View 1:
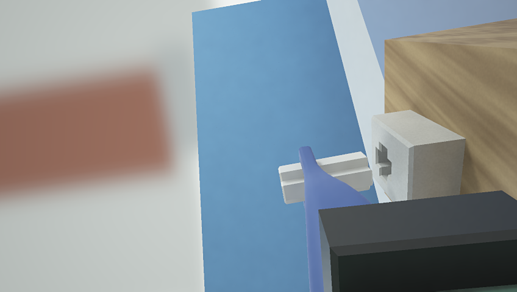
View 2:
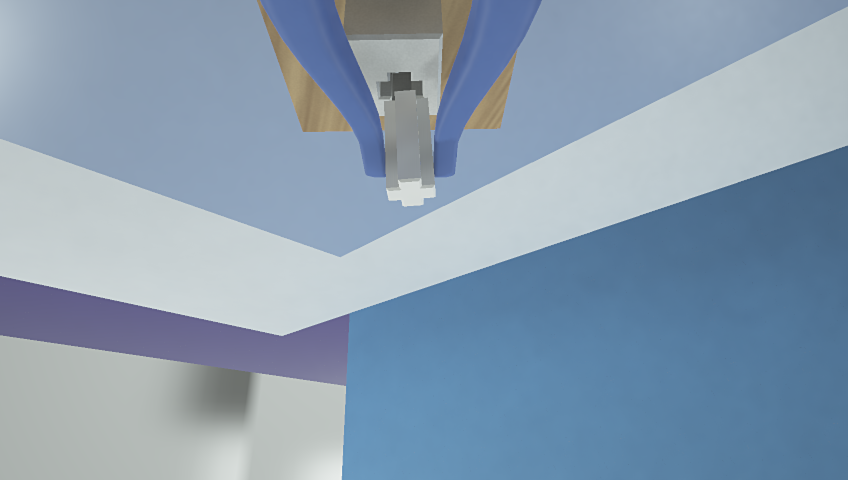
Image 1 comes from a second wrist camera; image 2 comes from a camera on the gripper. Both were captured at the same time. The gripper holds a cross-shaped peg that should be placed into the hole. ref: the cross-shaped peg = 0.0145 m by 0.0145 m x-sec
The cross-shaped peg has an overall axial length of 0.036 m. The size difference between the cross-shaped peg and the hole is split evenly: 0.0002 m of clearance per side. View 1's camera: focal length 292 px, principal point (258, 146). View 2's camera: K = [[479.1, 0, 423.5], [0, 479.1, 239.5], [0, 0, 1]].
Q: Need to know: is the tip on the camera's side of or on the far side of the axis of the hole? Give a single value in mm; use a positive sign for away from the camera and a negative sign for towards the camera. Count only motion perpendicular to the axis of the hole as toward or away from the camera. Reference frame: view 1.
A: 1

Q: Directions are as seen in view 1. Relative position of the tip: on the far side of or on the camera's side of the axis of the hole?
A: Far side

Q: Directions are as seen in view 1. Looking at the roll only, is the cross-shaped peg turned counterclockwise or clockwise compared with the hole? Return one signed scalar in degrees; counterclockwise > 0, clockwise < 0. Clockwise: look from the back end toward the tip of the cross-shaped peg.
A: 3

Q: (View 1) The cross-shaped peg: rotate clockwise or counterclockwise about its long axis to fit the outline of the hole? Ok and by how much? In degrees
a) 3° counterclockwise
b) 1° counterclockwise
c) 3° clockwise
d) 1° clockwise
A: c

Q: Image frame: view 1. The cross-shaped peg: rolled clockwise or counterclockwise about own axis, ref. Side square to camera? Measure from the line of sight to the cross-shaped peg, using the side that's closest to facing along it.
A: Clockwise

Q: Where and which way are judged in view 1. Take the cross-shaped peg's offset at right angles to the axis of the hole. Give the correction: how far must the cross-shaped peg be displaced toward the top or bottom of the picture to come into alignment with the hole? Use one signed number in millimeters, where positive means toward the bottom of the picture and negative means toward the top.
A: -2 mm

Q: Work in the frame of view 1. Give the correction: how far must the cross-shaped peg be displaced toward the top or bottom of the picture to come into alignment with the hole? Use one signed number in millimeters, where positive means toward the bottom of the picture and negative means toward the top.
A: -2 mm
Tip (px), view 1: (366, 170)
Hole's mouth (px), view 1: (383, 163)
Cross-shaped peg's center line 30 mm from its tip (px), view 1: (294, 183)
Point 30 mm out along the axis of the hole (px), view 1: (310, 173)
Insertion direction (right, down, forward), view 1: [0.99, -0.14, -0.06]
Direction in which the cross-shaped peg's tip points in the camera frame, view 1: [0.98, -0.18, -0.05]
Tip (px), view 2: (406, 105)
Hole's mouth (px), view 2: (401, 90)
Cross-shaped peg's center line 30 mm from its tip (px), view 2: (410, 178)
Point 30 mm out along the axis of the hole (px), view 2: (401, 162)
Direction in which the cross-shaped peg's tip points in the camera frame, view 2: [-0.06, -0.88, 0.46]
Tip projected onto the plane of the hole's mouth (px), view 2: (406, 89)
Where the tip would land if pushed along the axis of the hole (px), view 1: (383, 167)

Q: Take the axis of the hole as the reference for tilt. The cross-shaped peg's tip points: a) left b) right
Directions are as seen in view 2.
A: a

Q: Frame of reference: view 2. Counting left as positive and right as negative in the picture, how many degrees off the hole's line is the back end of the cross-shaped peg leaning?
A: -2°

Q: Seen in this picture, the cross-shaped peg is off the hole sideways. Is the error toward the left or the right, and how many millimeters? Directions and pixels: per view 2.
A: Toward the right, 2 mm

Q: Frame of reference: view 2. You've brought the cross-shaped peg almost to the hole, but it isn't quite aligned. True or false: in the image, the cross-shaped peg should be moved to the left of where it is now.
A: True
